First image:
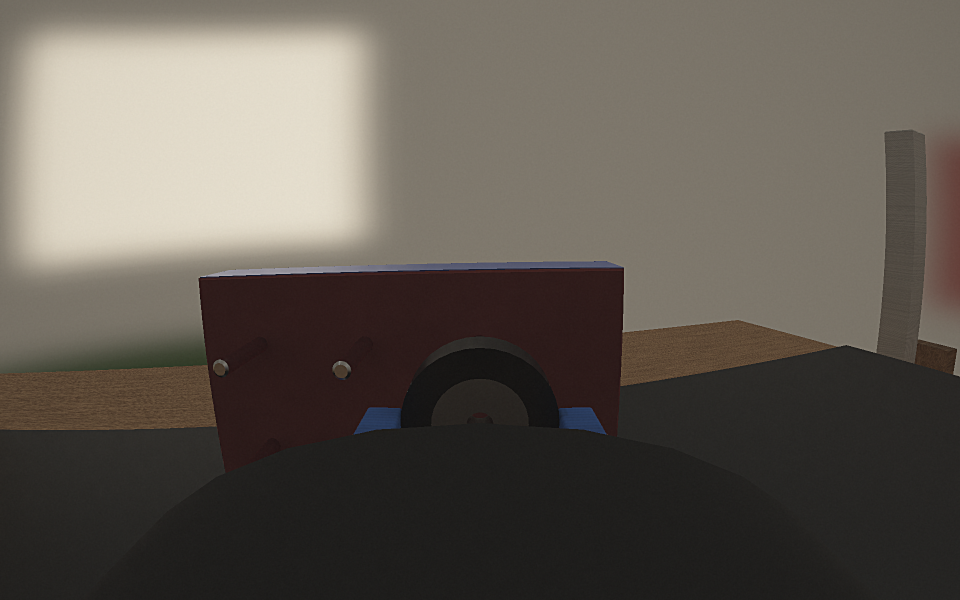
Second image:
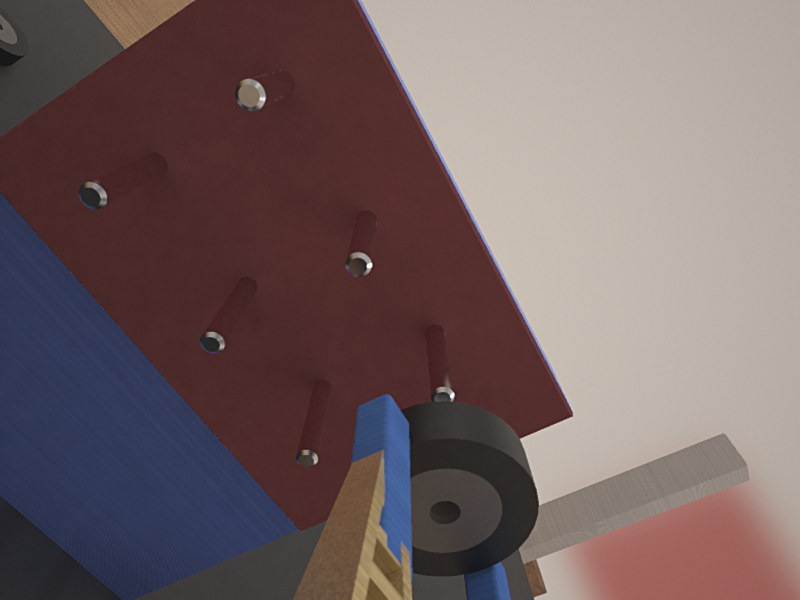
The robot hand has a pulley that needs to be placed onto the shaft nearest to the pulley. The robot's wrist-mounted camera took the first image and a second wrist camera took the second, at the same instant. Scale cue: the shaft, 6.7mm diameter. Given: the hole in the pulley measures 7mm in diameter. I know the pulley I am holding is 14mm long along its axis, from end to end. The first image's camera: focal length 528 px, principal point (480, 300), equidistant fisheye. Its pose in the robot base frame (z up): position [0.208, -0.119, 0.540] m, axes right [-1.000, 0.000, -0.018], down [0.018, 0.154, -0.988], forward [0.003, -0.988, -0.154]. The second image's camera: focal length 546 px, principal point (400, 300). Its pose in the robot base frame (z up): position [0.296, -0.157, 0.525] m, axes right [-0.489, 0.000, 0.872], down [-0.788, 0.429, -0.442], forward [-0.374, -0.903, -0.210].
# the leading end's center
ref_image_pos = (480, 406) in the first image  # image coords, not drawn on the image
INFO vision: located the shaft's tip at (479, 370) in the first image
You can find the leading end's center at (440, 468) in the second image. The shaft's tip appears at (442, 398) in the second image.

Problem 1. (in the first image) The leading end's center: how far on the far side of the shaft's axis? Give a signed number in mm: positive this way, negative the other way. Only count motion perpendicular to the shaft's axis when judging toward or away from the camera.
+2.7
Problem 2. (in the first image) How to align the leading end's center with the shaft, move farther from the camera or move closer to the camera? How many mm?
2.7 mm closer
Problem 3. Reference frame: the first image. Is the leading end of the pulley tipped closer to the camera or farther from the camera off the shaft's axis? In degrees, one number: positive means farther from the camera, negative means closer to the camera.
0
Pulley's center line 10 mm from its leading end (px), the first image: (480, 419)
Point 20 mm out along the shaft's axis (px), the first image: (479, 390)
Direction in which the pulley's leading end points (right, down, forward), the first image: [0.00, -0.15, 0.99]
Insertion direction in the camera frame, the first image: [0.00, -0.15, 0.99]
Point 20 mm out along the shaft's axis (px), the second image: (448, 445)
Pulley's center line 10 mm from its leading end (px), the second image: (443, 500)
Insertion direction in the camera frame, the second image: [0.00, -0.43, 0.90]
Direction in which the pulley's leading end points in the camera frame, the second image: [0.00, -0.43, 0.90]
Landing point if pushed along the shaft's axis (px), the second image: (434, 402)
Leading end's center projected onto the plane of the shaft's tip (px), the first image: (480, 378)
